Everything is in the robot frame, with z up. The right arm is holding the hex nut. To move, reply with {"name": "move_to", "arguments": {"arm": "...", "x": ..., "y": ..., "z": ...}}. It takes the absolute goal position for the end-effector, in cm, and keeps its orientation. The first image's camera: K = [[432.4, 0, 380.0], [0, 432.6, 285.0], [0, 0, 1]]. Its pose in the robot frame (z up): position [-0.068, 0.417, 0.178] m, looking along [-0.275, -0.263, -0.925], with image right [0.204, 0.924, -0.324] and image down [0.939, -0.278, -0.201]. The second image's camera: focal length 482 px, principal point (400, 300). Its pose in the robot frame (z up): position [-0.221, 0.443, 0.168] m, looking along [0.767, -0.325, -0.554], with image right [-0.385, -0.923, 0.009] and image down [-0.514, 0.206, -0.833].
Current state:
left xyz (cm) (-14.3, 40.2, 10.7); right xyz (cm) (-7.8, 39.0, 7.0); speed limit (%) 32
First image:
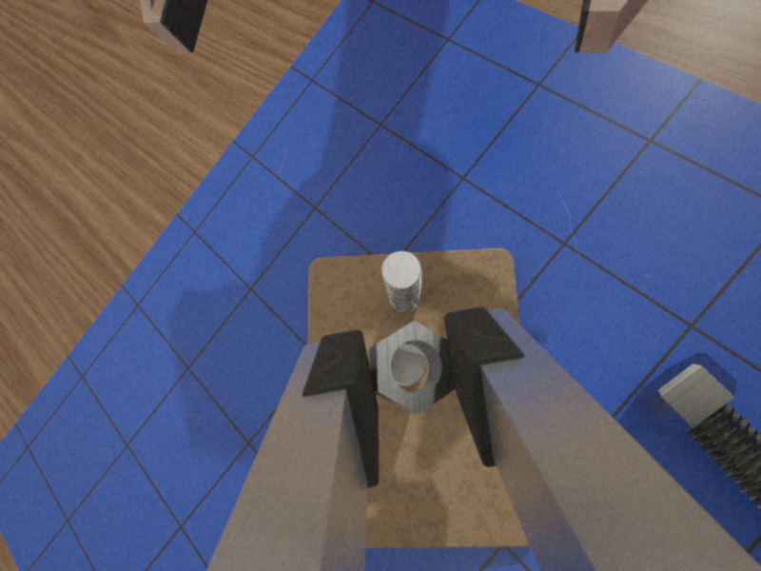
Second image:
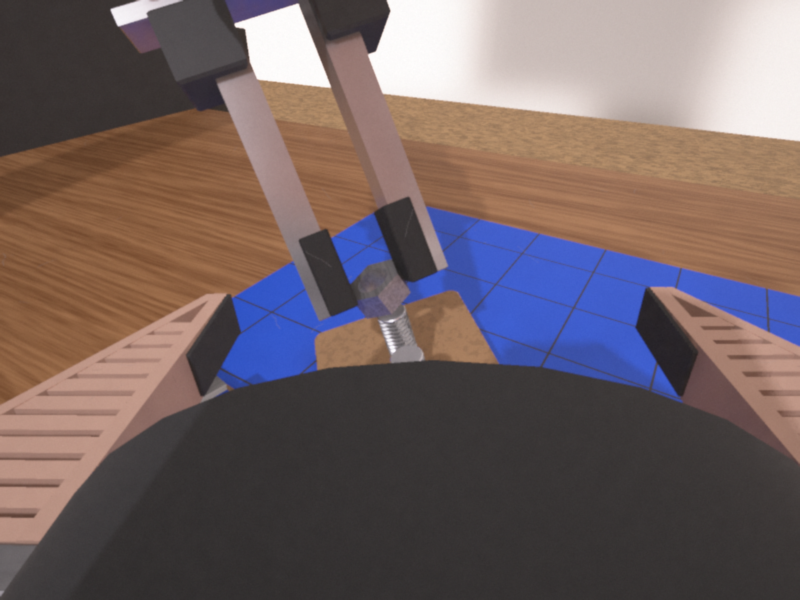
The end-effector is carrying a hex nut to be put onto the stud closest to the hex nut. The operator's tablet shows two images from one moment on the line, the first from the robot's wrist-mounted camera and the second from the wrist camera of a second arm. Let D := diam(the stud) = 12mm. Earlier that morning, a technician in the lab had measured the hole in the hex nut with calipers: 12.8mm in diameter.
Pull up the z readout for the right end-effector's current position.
7.0 cm
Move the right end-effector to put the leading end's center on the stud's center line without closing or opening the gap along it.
{"name": "move_to", "arguments": {"arm": "right", "x": -7.9, "y": 39.0, "z": 7.0}}
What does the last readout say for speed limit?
32%
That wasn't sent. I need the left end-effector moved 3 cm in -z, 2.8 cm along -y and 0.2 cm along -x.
{"name": "move_to", "arguments": {"arm": "left", "x": -14.5, "y": 37.4, "z": 7.7}}
